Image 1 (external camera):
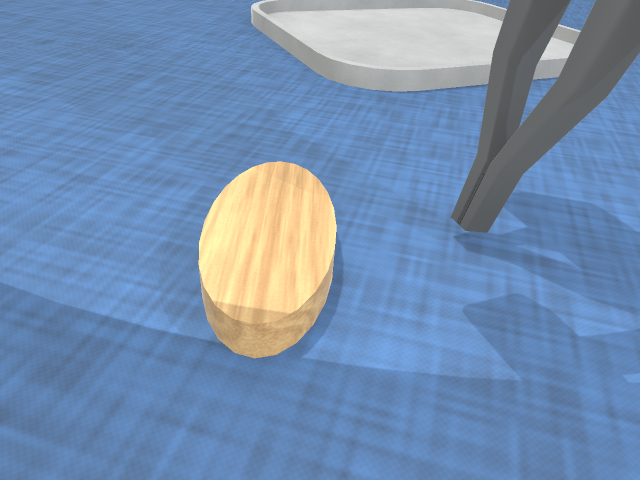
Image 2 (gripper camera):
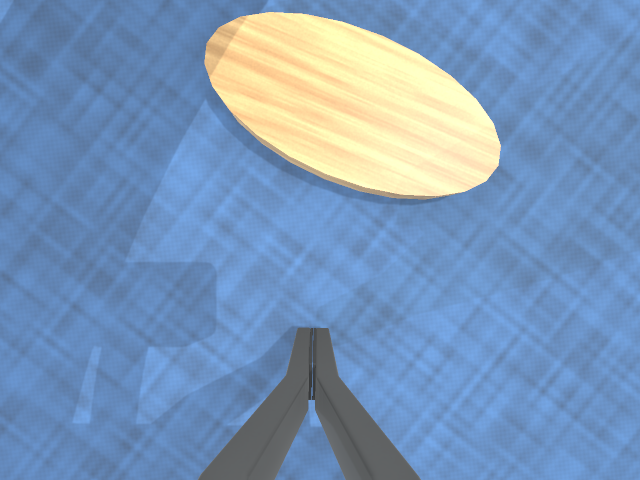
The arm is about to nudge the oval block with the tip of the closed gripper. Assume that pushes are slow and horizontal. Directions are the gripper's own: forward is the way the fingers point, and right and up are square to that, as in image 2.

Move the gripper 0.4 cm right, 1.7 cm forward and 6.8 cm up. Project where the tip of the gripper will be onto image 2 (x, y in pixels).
(328, 134)

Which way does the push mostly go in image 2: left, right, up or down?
up

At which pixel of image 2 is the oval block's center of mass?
(351, 111)

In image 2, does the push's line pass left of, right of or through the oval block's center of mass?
Left of it

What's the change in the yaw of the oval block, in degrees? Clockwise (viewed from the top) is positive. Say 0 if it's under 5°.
6

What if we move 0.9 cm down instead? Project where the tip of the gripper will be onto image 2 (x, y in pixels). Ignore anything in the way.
(312, 368)

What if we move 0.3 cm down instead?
(312, 350)
